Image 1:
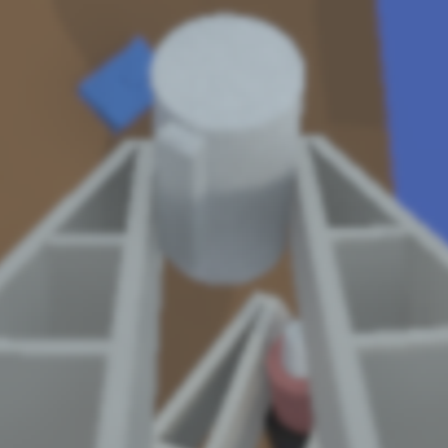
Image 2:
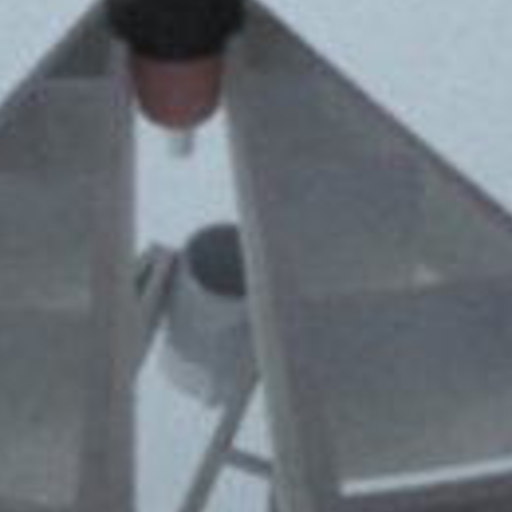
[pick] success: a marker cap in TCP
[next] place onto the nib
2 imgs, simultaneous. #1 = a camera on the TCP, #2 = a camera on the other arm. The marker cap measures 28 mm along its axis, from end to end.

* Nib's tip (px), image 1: (297, 331)
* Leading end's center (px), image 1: (223, 231)
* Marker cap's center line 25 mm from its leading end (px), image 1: (227, 92)
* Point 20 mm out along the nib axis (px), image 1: (280, 250)
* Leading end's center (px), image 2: (232, 261)
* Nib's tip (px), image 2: (180, 149)
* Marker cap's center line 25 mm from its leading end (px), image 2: (207, 350)
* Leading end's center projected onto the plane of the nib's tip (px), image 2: (232, 151)
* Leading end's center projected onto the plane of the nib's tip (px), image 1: (249, 323)
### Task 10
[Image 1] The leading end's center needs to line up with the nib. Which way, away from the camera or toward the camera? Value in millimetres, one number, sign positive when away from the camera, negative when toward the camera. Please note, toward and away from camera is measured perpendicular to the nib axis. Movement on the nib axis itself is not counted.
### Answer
-3
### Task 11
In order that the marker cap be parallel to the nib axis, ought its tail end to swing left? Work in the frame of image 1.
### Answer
Yes
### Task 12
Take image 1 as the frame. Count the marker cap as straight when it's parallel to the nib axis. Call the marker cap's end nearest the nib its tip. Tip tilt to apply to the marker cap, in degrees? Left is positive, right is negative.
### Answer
-9°
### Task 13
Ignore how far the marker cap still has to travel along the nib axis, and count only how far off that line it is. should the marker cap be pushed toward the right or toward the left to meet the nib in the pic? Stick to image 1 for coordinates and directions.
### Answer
toward the right
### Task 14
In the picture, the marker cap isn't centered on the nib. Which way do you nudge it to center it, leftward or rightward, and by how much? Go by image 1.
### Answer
Rightward, 6 mm
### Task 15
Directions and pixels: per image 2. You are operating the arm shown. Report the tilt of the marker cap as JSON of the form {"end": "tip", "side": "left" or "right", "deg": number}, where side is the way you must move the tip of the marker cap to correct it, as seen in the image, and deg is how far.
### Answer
{"end": "tip", "side": "left", "deg": 8}
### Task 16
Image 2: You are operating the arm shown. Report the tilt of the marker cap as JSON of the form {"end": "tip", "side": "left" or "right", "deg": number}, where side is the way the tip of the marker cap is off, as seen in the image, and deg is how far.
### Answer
{"end": "tip", "side": "right", "deg": 8}
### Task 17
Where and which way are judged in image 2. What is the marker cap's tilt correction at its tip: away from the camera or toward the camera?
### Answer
The tip needs 3° away from the camera.
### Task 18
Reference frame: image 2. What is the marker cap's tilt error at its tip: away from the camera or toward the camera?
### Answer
The tip is off by 3° toward the camera.
